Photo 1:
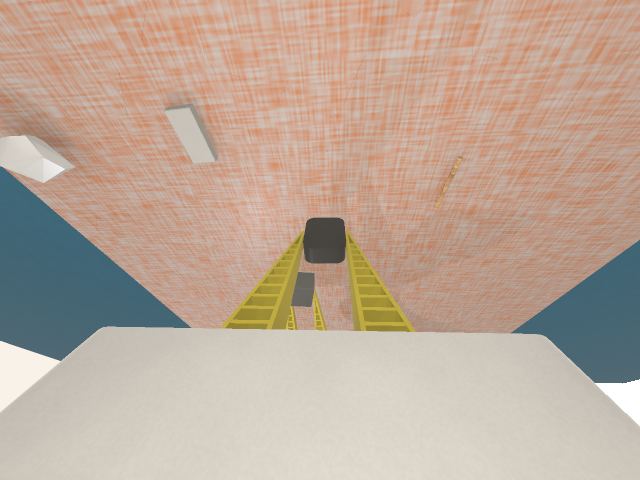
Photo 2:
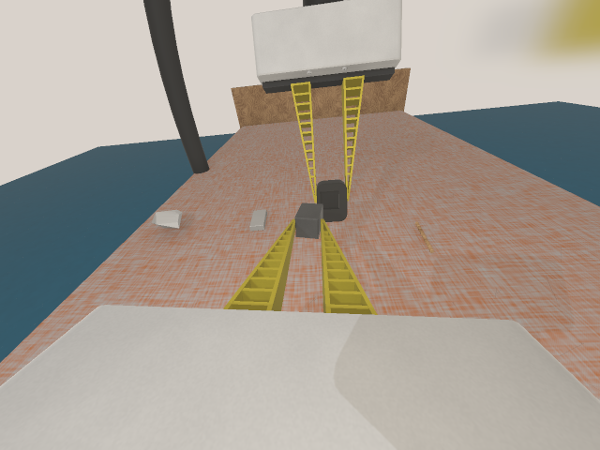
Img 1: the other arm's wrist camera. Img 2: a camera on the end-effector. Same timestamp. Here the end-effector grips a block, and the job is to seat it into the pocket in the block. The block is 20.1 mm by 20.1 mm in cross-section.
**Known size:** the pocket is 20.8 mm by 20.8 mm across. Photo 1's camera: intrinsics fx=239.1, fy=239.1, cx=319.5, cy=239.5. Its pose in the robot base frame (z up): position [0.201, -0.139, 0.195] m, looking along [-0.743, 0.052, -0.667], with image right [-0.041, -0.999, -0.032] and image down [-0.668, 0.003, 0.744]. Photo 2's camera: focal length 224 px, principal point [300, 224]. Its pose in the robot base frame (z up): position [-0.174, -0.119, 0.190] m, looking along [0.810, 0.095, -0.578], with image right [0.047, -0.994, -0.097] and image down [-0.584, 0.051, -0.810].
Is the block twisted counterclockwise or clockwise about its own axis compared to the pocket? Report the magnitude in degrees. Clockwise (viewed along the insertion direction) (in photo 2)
Clockwise, 4 degrees
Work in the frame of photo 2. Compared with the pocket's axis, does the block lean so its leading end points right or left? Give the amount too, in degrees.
Right, 9 degrees
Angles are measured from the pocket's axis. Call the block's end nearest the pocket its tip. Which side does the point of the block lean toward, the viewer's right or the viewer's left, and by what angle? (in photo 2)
The viewer's right, 9°
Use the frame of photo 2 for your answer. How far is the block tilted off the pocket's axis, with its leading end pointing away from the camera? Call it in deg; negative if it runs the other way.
-6
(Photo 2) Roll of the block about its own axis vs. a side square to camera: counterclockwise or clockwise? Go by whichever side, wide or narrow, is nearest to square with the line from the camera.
Counterclockwise
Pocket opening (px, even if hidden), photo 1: [322, 249]
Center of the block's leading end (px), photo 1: [303, 279]
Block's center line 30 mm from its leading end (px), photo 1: [301, 298]
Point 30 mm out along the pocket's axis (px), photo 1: [323, 275]
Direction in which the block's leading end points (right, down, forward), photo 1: [0.12, -0.73, -0.67]
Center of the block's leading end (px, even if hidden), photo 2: [312, 212]
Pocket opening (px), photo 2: [329, 200]
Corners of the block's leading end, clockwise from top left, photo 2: [303, 203], [322, 204], [321, 221], [303, 220]
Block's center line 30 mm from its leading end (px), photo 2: [306, 228]
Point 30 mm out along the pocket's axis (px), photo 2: [331, 209]
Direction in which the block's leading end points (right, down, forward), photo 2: [0.21, -0.50, 0.84]
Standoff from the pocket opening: 0.0361 m
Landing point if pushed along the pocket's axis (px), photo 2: [313, 201]
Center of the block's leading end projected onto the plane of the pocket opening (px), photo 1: [300, 249]
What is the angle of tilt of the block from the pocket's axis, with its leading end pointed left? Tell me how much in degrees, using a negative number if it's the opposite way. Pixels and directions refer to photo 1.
-8
